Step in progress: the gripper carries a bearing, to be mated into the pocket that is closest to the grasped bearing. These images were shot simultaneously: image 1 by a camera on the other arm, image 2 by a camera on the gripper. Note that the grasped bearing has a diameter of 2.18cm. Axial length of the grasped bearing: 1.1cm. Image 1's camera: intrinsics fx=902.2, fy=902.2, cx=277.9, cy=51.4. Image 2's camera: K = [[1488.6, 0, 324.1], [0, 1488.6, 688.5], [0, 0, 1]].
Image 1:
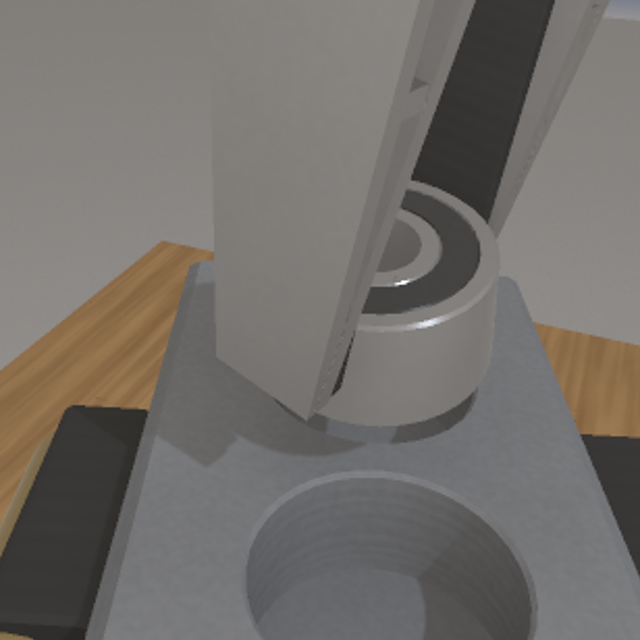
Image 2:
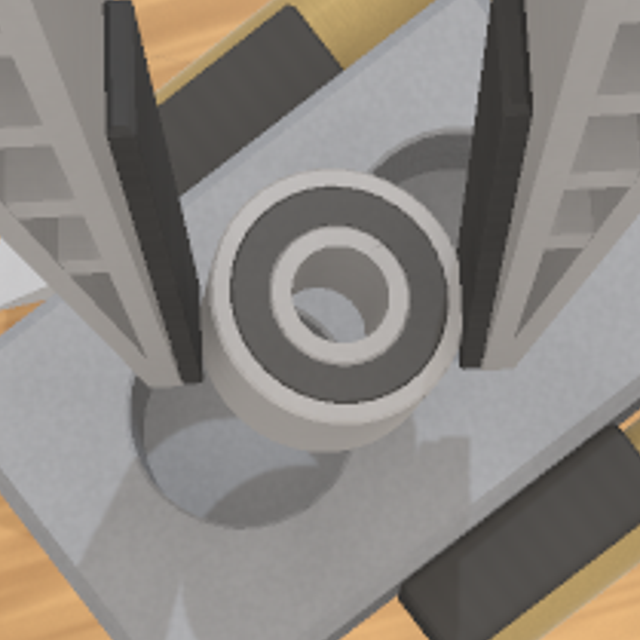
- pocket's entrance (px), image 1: (368,370)
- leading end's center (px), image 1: (372,332)
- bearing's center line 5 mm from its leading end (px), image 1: (373,290)
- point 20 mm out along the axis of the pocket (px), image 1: (380,197)
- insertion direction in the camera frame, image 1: [-0.03, 0.96, 0.26]
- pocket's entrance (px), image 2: (242,411)
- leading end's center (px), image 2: (320,332)
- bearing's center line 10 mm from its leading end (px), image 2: (339,296)
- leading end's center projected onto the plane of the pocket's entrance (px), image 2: (322,359)
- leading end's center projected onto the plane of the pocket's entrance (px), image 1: (366,427)
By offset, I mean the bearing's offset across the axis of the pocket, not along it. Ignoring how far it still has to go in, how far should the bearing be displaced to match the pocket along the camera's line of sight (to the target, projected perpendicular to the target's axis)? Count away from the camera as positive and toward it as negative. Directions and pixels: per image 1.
+9.2 mm
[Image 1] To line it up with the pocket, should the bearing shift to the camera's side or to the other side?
the other side
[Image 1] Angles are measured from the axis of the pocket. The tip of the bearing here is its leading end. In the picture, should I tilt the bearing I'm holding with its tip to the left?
Yes
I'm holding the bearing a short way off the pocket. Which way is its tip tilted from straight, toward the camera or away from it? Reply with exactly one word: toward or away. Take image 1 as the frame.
away
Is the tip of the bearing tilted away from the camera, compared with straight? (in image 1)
Yes
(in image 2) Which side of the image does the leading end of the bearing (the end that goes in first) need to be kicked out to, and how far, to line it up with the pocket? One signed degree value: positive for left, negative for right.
-10.4°
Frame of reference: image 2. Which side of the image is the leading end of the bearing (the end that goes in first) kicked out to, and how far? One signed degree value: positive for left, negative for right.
10.4°
